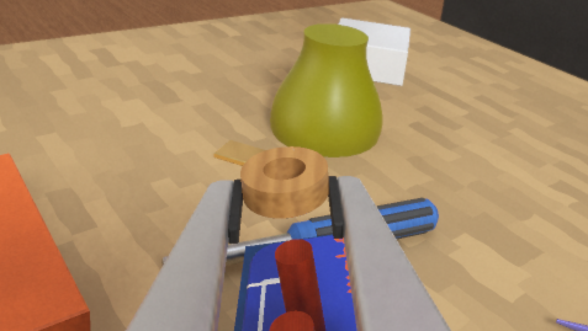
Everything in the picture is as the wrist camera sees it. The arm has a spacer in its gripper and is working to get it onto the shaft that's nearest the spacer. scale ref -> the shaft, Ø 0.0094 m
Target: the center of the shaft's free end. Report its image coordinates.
(293, 251)
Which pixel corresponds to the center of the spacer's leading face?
(286, 193)
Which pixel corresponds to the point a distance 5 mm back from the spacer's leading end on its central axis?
(285, 175)
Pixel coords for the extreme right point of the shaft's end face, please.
(312, 247)
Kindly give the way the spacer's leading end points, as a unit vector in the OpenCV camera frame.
[0.02, 0.93, 0.38]
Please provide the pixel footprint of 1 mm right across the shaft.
4.1
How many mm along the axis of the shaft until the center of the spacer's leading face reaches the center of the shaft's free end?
15.8 mm
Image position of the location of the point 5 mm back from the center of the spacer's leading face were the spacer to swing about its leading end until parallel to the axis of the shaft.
(283, 175)
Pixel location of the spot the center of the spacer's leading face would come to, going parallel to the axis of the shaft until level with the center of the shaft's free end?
(295, 245)
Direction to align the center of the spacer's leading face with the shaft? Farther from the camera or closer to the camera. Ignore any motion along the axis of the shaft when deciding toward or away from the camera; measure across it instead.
Closer
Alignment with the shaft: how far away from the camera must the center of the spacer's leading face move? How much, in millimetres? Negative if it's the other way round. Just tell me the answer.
-1.9
